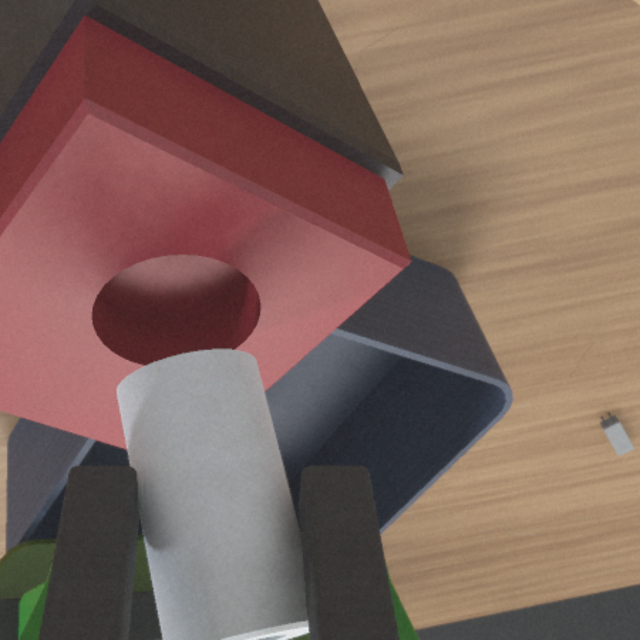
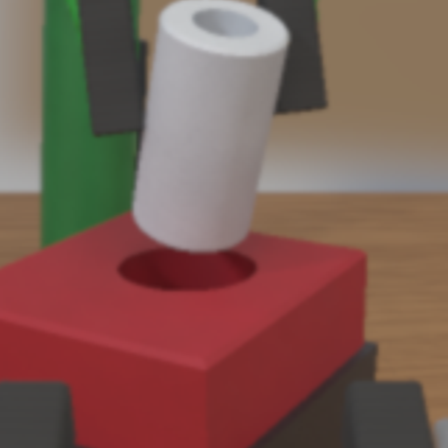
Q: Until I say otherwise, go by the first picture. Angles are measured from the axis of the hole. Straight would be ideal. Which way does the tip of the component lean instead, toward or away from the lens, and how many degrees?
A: Toward the lens, 18°
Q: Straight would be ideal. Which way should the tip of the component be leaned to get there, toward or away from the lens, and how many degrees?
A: Away from the lens, 18°
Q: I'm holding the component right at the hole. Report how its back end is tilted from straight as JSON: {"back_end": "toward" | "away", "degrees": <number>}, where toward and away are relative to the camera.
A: {"back_end": "away", "degrees": 18}
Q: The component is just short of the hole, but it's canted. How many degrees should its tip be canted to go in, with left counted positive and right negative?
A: -7°
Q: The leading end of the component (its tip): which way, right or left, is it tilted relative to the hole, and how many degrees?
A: Left, 7°
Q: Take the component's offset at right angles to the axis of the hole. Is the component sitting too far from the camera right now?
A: Yes
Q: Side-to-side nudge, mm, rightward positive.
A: -0.8 mm
